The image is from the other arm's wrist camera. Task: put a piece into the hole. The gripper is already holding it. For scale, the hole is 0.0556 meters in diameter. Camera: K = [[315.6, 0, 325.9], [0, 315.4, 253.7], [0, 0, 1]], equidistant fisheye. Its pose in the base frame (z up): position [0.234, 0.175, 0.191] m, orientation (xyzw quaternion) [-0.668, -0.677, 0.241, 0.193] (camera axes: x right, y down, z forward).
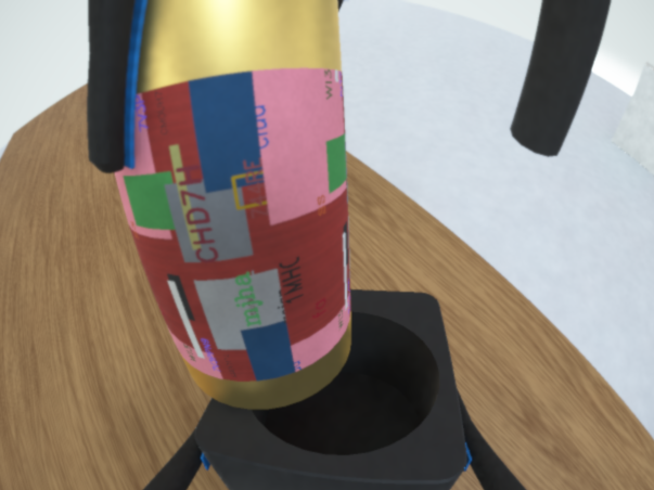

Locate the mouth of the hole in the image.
(341, 368)
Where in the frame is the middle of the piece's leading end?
(267, 344)
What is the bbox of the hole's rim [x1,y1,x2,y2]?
[244, 311, 439, 455]
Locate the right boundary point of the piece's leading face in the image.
(342, 334)
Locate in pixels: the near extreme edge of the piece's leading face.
(268, 406)
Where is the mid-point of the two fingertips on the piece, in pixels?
(227, 138)
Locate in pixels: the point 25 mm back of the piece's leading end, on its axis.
(252, 276)
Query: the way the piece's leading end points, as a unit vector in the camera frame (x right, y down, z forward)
[0.06, 0.87, 0.49]
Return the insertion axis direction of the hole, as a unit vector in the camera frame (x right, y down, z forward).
[0.04, 0.90, 0.44]
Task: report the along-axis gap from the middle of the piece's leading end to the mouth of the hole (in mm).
1.6
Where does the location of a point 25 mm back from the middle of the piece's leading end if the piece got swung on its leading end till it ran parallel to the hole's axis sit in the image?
(255, 273)
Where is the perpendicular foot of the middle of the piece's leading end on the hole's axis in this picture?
(341, 365)
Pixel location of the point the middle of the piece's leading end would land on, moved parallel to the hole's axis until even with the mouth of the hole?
(268, 347)
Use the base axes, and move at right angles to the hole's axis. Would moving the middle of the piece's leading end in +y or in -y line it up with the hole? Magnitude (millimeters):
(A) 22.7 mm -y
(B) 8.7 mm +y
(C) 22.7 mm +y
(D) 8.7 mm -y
C
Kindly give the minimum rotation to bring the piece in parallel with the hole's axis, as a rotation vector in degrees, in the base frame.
[-1, -3, 0]
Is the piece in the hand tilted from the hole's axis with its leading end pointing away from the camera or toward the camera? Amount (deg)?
3.1 deg away
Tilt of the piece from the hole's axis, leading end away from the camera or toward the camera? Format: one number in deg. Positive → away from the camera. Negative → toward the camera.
3.1
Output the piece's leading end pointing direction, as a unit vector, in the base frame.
[0.42, 0.02, -0.91]
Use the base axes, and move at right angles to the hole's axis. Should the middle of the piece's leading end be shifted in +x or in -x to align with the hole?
+x
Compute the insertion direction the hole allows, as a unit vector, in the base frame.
[0.47, 0.00, -0.88]
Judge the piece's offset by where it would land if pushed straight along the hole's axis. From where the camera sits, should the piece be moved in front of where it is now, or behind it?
in front
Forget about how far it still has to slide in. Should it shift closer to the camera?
Yes
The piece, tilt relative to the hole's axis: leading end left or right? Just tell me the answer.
right
